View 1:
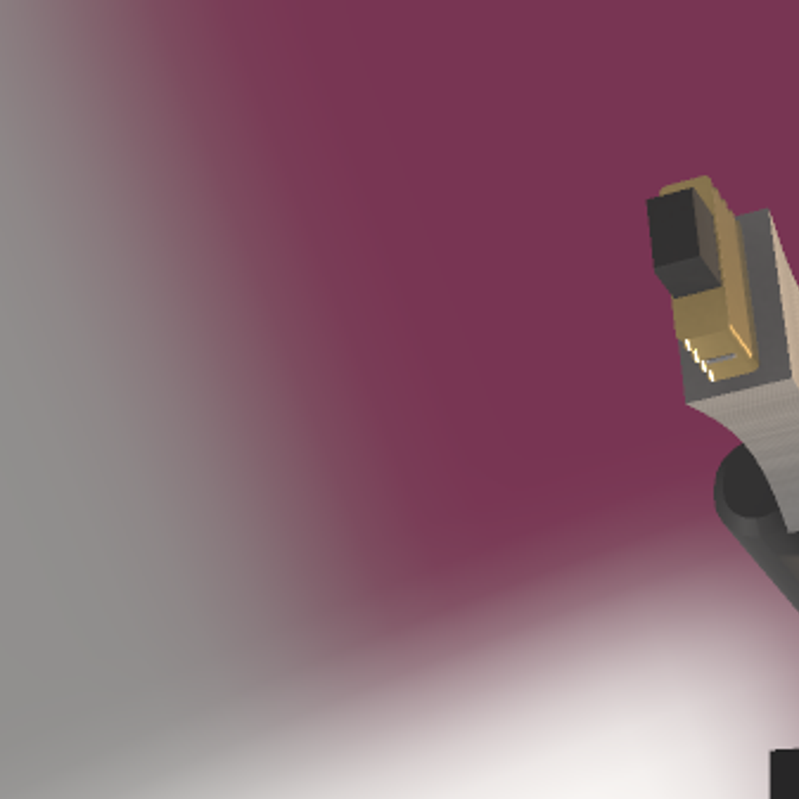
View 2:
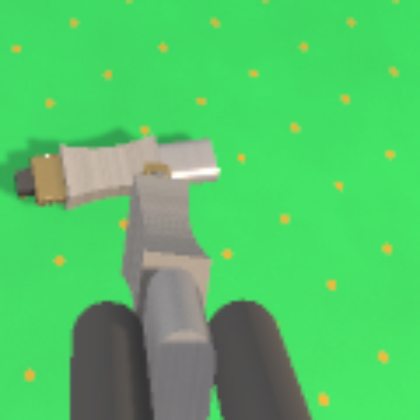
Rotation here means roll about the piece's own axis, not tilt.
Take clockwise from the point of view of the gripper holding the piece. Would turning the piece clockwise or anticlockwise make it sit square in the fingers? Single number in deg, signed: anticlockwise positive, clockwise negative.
+7

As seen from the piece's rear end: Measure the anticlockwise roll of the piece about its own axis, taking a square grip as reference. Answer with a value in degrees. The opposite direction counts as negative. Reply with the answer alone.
-7

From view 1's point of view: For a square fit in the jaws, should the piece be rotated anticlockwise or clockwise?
Clockwise
